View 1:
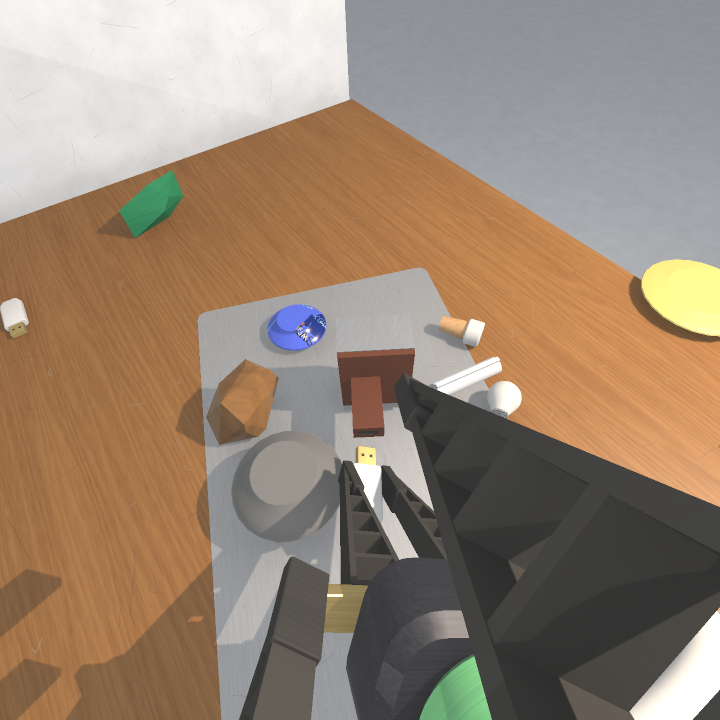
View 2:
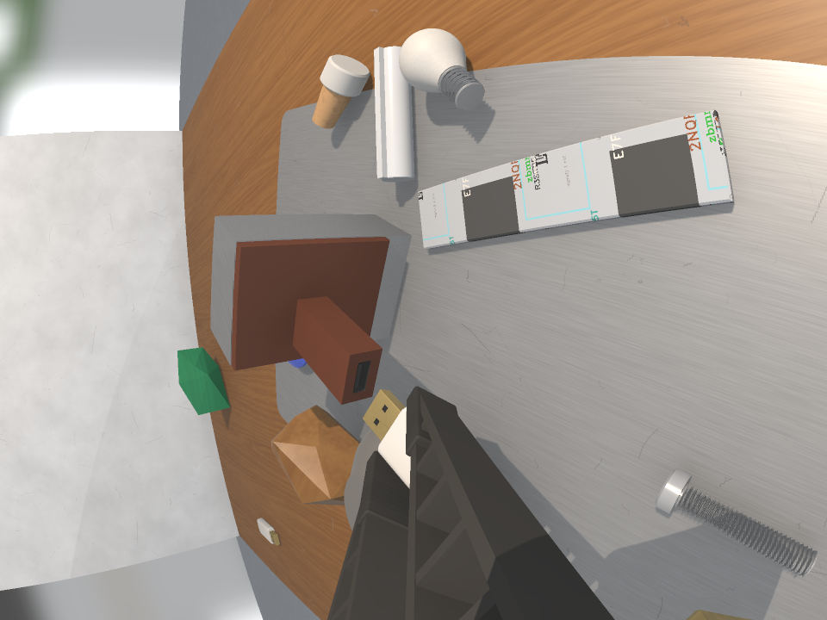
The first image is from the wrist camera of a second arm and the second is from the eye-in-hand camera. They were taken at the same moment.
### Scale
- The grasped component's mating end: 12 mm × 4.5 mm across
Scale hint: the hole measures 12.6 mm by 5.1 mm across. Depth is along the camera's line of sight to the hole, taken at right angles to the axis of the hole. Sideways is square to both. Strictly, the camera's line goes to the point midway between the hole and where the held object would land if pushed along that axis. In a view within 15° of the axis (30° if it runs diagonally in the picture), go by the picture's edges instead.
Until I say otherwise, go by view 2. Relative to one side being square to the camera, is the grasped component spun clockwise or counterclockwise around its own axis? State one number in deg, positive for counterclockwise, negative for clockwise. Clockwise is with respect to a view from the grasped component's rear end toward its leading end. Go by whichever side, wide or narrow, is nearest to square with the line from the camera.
+29
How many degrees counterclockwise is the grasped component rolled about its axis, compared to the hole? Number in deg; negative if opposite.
-21
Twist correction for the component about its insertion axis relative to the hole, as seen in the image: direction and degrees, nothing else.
counterclockwise 21°
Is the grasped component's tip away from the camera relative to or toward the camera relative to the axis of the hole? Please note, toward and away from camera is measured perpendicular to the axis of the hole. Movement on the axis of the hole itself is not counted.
away
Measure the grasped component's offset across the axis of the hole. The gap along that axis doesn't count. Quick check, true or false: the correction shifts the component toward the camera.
True
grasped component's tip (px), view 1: [365, 448]
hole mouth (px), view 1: [368, 432]
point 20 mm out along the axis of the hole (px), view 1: [370, 462]
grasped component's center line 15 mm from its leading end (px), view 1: [366, 471]
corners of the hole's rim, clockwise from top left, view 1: [358, 431], [378, 430], [378, 433], [359, 434]
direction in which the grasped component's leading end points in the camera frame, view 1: [-0.01, -0.81, 0.59]
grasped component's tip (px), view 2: [375, 404]
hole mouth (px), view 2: [361, 377]
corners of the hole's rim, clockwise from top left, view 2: [358, 362], [371, 360], [365, 390], [352, 393]
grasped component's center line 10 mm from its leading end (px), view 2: [393, 424]
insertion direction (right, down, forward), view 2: [-0.60, -0.46, 0.66]
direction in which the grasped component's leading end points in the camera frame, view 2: [-0.59, -0.49, 0.64]
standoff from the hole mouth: 11.3 mm
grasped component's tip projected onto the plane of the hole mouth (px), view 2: [357, 384]
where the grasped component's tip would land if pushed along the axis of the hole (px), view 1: [364, 431]
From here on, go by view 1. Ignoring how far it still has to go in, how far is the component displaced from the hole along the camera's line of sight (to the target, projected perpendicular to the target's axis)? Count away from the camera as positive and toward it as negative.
-1.5 mm
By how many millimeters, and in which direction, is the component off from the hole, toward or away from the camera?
1.5 mm toward the camera
